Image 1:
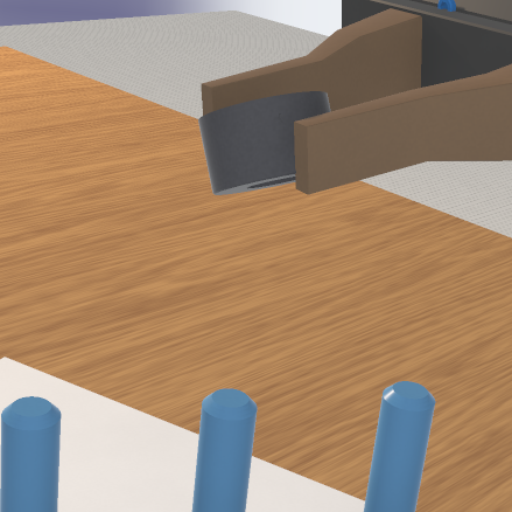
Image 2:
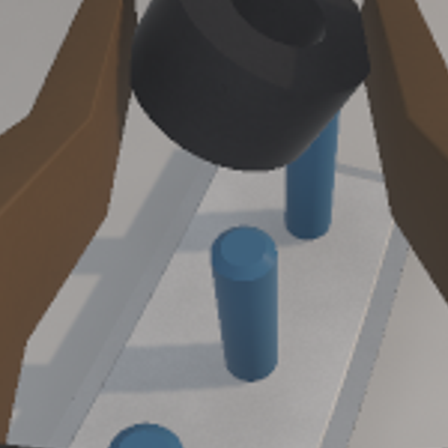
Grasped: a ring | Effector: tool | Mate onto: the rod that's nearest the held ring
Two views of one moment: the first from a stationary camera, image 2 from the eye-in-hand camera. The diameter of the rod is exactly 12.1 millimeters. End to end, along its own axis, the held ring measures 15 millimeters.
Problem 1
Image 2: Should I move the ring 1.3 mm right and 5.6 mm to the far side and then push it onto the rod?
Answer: Not yet. Swing the ring's rear end 28° left, pivoting on its lower end. Then make that move, and guide it straight on.
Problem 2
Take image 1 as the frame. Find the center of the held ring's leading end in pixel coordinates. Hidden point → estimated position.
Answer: (277, 181)
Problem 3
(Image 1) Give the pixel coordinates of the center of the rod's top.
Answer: (230, 397)
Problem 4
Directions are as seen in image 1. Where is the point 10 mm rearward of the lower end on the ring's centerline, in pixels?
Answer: (268, 133)
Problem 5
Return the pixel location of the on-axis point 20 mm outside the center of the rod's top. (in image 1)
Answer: (238, 314)
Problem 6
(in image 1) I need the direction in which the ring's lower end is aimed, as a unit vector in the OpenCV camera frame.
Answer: [0.20, 0.98, 0.00]
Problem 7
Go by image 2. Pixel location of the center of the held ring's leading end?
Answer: (222, 87)
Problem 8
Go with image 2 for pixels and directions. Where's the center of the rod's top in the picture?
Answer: (243, 247)
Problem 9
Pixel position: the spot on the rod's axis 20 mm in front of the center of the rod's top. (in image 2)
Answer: (238, 184)
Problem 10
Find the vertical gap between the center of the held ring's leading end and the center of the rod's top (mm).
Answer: 49.2 mm
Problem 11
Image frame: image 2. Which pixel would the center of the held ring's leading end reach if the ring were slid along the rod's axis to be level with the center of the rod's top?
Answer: (237, 274)
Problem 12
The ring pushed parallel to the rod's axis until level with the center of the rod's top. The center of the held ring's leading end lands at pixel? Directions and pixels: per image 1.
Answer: (253, 394)
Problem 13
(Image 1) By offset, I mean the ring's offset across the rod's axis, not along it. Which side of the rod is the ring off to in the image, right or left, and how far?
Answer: Right, 5.0 mm
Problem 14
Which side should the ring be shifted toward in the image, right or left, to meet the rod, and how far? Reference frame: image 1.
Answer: Left, 5.0 mm
